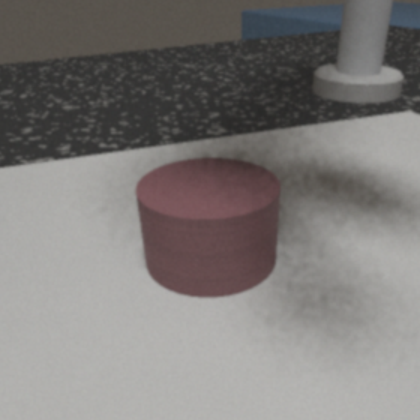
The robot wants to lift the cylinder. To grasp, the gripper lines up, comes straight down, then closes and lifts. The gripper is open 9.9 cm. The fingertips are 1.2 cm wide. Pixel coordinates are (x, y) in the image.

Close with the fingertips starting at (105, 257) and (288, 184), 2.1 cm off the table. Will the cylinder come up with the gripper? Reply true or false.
true
